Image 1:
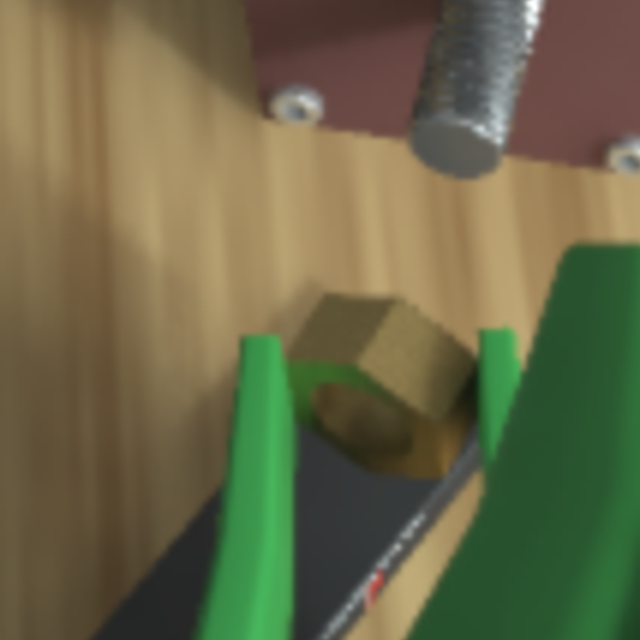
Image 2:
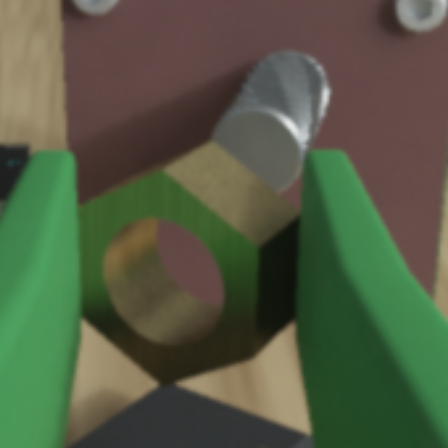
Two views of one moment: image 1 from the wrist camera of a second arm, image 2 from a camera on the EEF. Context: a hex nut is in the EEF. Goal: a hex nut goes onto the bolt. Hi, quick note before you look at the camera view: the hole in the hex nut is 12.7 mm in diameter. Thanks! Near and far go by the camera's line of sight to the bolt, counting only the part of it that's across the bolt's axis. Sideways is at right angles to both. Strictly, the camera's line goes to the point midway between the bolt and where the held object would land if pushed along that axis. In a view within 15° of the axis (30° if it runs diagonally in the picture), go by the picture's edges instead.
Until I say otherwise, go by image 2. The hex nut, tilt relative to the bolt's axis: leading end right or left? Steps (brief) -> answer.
Leading end at [211, 246]
10 mm back along its center line: [163, 282]
If it were straight, that would be at [190, 289]
The difference has a component of 27.5 px left
At about 10.76 px/mm, that's 27.5 / 10.76 = 2.6 mm
Its tail end leans asin(2.6 / 10) = 15° that way, so its leading end points right
Answer: right
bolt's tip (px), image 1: [454, 150]
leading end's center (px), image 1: [405, 351]
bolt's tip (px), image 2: [256, 153]
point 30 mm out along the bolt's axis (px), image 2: [207, 253]
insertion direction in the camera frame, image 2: [0.21, -0.41, 0.89]
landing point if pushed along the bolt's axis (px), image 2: [257, 152]
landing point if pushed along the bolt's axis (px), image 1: [455, 149]
